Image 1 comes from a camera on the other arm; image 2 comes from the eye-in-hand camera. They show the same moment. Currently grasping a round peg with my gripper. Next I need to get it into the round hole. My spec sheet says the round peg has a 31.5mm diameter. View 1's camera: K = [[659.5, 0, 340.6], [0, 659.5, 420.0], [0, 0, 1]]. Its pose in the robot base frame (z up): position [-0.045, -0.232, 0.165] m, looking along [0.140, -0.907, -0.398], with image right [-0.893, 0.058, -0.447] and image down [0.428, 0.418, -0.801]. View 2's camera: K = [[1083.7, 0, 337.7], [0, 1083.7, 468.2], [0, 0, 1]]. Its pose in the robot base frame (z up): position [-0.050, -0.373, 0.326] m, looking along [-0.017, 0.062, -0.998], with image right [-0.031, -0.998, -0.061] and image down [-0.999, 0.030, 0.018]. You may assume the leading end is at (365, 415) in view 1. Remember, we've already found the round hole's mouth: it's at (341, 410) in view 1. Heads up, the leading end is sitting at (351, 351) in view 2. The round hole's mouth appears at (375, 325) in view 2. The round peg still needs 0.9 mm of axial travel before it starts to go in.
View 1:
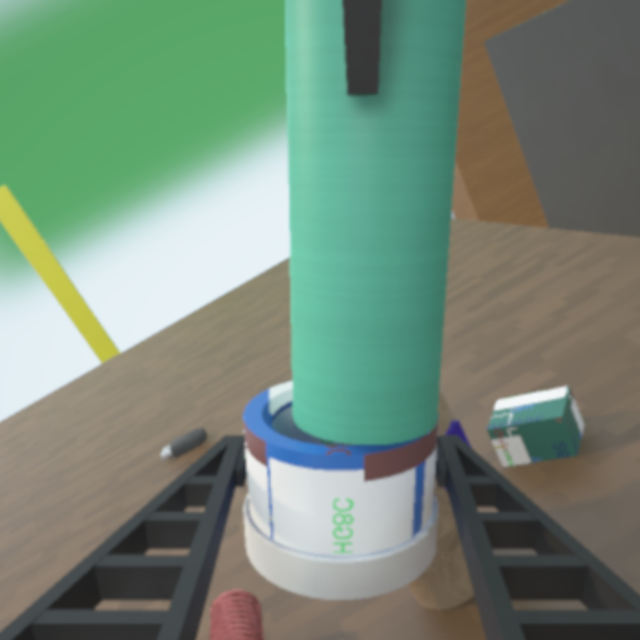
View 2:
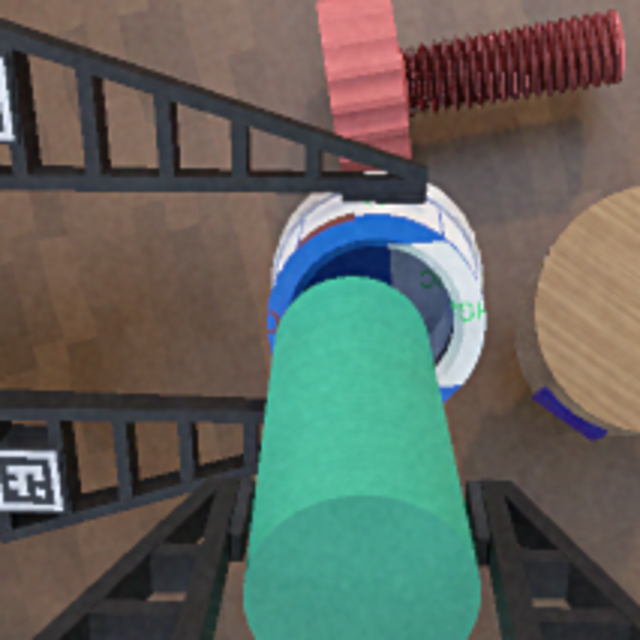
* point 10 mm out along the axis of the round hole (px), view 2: (375, 343)
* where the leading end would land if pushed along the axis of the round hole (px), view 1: (365, 419)
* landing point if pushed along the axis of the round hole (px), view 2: (351, 350)
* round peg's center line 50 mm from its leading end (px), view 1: (371, 170)
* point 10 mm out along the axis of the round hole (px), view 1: (341, 368)
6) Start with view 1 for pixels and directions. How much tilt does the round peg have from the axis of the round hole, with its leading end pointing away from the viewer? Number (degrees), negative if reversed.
-2.6
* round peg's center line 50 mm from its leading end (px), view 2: (356, 468)
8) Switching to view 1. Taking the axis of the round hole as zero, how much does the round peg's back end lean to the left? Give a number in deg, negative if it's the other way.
-0.5
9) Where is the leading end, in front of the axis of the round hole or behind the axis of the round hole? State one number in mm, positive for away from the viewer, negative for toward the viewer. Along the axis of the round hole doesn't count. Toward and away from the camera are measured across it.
-4.6
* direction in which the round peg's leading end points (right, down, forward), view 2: [-0.01, -0.47, 0.88]
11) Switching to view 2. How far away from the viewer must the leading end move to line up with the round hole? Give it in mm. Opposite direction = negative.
-5.4
